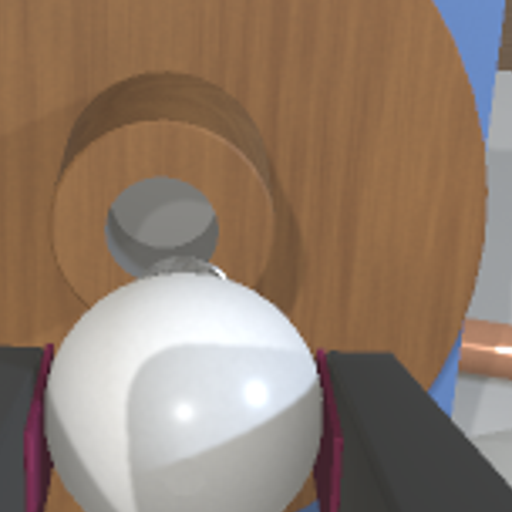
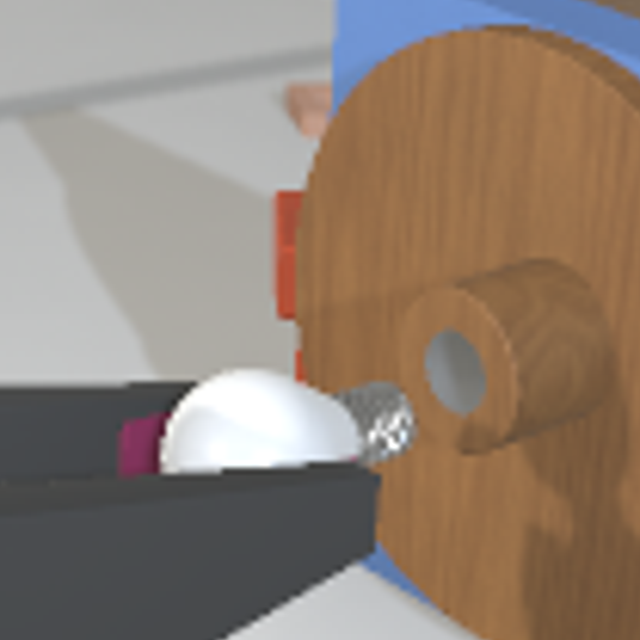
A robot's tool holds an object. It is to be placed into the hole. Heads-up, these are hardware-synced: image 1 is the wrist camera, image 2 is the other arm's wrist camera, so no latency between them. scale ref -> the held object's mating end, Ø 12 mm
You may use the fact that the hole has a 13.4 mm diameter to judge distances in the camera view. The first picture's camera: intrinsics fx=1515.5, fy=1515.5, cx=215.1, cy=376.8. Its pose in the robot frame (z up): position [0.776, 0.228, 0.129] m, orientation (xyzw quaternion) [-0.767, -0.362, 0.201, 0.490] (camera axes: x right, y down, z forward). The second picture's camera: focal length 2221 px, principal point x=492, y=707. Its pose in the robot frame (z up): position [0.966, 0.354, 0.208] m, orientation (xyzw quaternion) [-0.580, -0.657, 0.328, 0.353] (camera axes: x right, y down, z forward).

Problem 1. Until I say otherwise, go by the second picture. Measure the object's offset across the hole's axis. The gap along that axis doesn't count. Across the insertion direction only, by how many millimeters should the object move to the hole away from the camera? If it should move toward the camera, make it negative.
+1.0 mm
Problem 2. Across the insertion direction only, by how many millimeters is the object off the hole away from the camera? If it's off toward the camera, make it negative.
-1.0 mm
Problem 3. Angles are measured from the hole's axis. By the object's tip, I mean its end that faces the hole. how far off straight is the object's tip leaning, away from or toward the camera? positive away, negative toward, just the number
+2°
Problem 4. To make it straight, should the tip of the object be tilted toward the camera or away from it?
The tip should be tilted 2° toward the camera.
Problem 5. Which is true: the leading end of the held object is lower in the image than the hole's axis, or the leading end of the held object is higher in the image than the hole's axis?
Lower
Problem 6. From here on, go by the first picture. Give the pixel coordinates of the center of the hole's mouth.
x=161, y=231
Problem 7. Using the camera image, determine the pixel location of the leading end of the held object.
x=182, y=304
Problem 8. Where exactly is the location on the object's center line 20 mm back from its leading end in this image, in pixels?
x=183, y=380
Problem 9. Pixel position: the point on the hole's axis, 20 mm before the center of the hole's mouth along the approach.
x=157, y=298
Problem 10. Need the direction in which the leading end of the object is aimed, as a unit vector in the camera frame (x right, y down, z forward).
[-0.02, -0.41, 0.91]
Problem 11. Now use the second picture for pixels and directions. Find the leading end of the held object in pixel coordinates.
x=390, y=418
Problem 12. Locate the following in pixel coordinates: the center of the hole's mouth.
x=455, y=372
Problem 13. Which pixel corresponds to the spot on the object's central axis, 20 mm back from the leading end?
x=290, y=448
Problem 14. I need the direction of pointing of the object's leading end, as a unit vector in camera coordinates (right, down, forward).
[0.69, -0.31, 0.65]
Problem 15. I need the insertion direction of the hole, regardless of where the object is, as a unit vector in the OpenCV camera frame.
[0.70, -0.33, 0.63]
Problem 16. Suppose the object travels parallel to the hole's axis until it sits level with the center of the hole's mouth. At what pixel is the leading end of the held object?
x=466, y=392
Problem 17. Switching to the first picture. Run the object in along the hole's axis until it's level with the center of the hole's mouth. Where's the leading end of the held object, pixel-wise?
x=183, y=251
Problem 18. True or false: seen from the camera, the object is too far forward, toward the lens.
False
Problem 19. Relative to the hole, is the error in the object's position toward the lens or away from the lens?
Away from the lens
